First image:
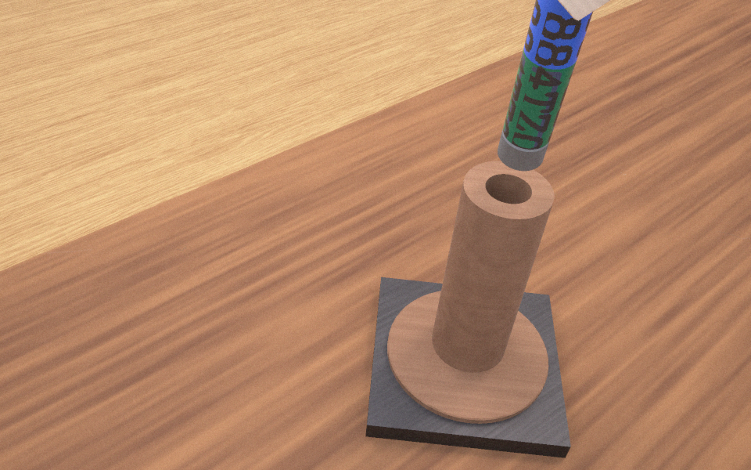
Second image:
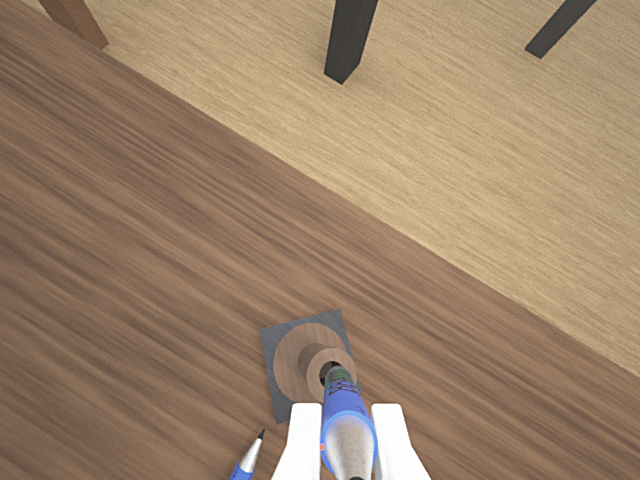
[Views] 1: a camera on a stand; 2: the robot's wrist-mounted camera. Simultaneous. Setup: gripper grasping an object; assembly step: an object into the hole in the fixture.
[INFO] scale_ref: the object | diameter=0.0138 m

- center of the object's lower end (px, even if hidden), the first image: [519, 156]
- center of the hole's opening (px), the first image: [508, 188]
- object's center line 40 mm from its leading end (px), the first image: [552, 46]
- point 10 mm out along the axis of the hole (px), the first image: [515, 162]
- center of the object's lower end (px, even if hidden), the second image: [338, 380]
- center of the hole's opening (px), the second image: [332, 375]
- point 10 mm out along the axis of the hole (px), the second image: [335, 378]
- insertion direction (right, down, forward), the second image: [-0.17, 0.32, 0.93]
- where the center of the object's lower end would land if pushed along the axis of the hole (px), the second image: [334, 376]
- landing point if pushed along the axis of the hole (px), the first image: [511, 187]
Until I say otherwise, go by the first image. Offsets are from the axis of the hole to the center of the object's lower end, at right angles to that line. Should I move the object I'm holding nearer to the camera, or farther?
I should move it nearer.
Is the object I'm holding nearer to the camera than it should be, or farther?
It's farther than it should be.
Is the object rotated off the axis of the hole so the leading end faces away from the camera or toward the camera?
away
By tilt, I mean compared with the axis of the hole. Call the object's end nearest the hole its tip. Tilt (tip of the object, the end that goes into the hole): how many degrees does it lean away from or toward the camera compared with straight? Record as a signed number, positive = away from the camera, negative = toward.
10°
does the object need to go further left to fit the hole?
yes
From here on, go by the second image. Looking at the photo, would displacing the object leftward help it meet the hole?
Yes
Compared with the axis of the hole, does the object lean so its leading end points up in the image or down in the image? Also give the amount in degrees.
up, 1°
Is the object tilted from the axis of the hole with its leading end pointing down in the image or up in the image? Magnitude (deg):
up, 1°
